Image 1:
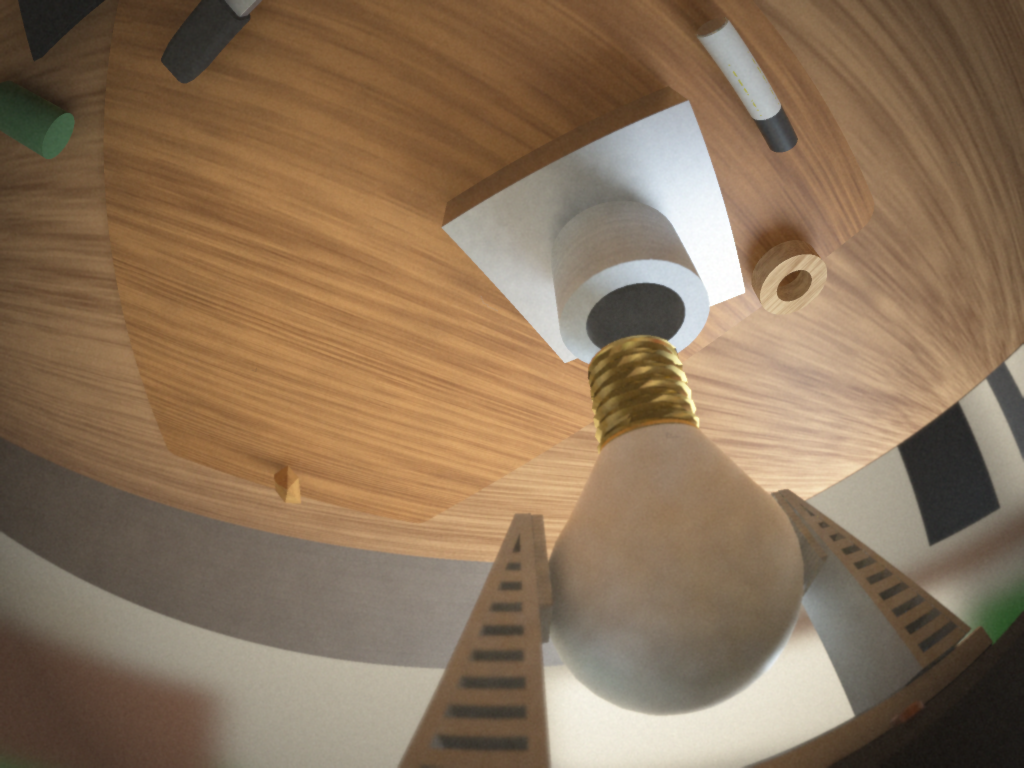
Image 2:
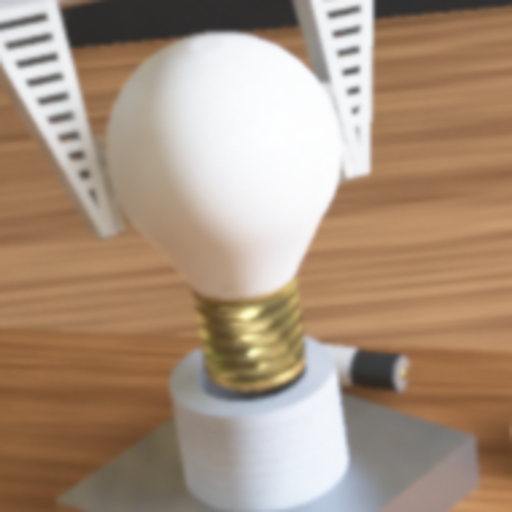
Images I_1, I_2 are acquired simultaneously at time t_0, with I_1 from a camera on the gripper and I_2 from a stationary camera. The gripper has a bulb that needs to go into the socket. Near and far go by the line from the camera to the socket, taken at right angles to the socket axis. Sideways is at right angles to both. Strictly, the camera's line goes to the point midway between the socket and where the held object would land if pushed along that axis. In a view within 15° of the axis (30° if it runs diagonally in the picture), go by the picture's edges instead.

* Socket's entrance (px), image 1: (636, 321)
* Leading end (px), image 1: (632, 364)
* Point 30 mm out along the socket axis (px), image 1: (663, 420)
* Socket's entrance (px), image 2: (251, 373)
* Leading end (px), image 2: (256, 365)
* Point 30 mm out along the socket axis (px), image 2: (235, 267)
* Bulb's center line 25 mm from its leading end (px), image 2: (242, 276)
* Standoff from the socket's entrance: 7 mm
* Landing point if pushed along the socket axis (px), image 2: (260, 390)
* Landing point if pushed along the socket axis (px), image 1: (627, 344)
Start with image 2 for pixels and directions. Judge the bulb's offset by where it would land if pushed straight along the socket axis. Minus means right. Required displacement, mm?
1 mm
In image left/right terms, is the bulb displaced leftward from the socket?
No
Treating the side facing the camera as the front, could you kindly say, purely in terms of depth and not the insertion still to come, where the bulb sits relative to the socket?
In front of it
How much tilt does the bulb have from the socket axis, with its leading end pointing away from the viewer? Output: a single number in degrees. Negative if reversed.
0.0
